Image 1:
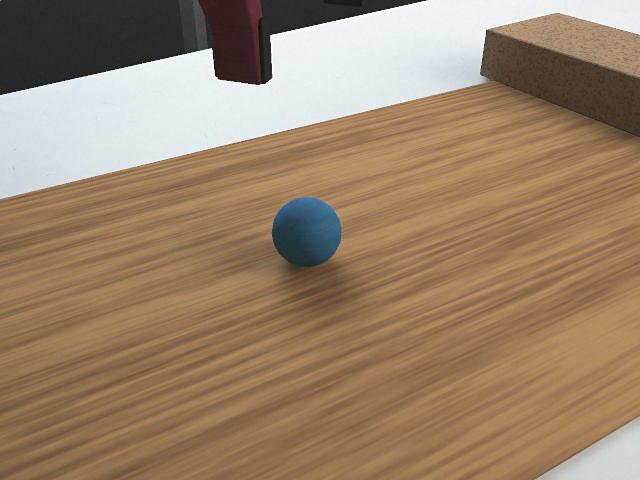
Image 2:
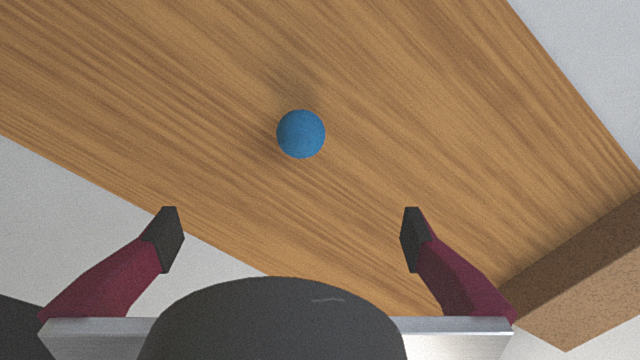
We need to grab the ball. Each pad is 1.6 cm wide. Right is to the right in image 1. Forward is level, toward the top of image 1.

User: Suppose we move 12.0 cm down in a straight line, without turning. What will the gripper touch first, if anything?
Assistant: The table
